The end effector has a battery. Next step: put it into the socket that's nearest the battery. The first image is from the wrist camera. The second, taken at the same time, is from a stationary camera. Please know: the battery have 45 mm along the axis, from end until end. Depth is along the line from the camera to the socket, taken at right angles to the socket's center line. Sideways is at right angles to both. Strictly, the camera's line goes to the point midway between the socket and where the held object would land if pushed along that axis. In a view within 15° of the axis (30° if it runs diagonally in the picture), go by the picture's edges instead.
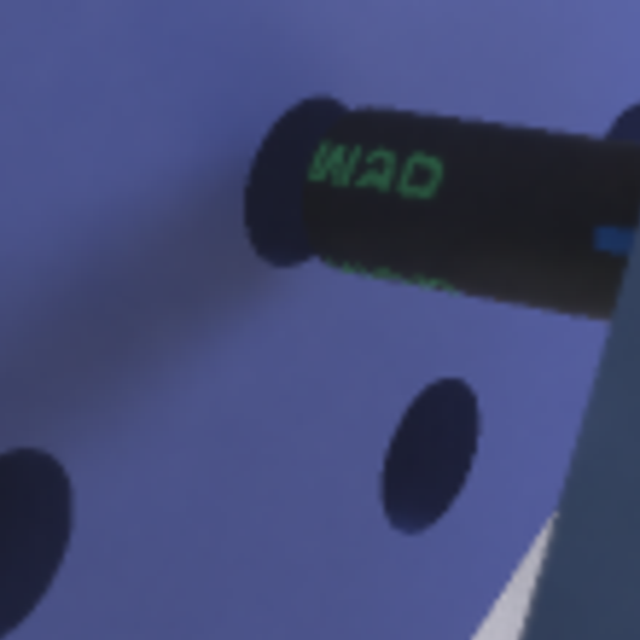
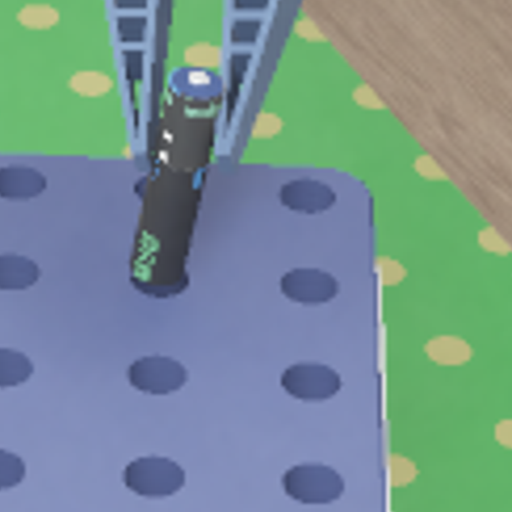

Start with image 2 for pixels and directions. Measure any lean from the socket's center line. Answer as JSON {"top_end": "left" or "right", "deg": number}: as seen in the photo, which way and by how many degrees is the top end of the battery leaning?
{"top_end": "right", "deg": 7}

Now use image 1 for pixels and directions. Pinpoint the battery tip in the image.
[357, 188]

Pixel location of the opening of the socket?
[304, 181]

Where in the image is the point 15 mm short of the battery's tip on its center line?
[539, 217]

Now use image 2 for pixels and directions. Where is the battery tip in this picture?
[156, 269]

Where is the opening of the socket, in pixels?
[160, 279]

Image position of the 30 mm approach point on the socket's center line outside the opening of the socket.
[167, 150]

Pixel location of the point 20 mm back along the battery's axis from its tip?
[174, 186]

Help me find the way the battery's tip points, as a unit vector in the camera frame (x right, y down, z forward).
[-0.18, 0.74, 0.65]

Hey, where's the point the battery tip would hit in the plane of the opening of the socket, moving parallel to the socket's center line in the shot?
[155, 282]

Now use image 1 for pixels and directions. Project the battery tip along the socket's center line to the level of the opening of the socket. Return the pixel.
[319, 177]
